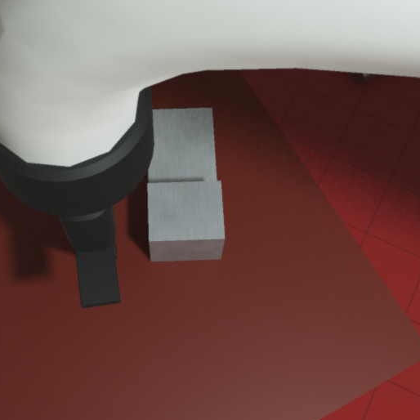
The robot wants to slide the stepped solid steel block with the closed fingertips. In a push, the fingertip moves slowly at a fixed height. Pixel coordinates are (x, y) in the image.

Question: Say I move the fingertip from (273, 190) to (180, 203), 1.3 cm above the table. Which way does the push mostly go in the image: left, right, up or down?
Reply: left

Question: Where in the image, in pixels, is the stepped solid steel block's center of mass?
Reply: (183, 201)

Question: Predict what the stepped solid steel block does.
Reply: It slides along with almost no turn.
